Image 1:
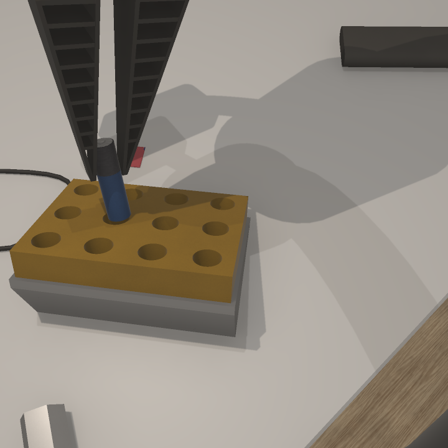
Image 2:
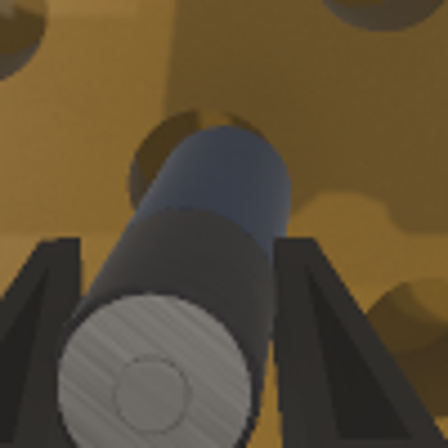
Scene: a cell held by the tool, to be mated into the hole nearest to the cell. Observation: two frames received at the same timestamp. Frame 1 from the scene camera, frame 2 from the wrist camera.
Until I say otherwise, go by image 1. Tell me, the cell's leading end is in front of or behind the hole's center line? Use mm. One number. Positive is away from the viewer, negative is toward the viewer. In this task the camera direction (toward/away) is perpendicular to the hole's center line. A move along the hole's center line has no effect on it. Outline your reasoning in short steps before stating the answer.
Image 1: leading end at [119, 215], hole at [116, 217]
Image 2: leading end at [225, 190], hole at [204, 184]
Let g be the gap along the axis, d the offset away from image 1's camera, and s the offset to the right in image 1
s ≈ 2.2 mm
In image 1 it looks 1.0 mm out along the axis: 0.86 g + 0.51 d = 1.0
In image 2 it looks 0.9 mm out along the axis: 0.3 g - 0.89 d + 0.34 s = 0.9
Solving: g = 1.1 mm, d = 0.2 mm
=> +0.2
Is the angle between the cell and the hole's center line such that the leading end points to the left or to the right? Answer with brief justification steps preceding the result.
Leading end at [119, 215]
50 mm back along its center line: [101, 142]
If it were straight, that would be at [113, 141]
The difference has a component of 12.6 px to the left
At about 1.79 px/mm, that's 12.6 / 1.79 = 7.0 mm
Its back end leans asin(7.0 / 50) = 8° that way, so its leading end points to the right
=> right
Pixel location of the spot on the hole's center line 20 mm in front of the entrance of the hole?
[113, 189]
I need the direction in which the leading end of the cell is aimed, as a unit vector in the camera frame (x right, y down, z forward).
[0.10, 0.84, 0.54]
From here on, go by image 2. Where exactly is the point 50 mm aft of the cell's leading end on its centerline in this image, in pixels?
[153, 390]
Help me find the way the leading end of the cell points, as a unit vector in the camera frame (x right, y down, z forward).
[0.10, -0.07, 0.99]
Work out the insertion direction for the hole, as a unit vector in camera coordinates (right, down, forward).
[-0.04, -0.11, 0.99]
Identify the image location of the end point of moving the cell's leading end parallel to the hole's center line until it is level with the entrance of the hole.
[225, 187]
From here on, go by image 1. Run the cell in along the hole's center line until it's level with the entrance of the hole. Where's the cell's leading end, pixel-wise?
[119, 217]
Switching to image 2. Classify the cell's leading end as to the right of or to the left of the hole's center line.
right
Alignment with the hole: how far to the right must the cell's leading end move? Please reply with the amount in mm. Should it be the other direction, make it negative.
-2.2
